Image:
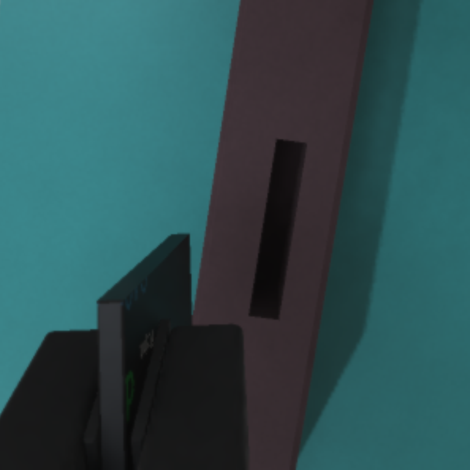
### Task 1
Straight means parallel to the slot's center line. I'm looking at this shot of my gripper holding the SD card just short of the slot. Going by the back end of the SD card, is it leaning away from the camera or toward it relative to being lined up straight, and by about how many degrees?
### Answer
Toward the camera, 11°

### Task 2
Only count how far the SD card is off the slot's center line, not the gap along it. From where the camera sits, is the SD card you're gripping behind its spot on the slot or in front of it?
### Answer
Behind

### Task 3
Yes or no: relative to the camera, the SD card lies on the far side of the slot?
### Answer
Yes

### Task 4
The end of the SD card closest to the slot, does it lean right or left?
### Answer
It leans right.

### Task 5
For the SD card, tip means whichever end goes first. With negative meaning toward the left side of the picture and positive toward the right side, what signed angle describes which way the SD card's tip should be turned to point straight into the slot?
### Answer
-5°

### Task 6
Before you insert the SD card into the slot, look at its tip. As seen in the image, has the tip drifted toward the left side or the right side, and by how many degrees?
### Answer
The right side, 5 degrees

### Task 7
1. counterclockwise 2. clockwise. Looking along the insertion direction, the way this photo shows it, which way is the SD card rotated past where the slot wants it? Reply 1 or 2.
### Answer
1

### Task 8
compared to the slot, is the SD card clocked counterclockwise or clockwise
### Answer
counterclockwise

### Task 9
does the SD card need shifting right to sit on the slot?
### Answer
yes
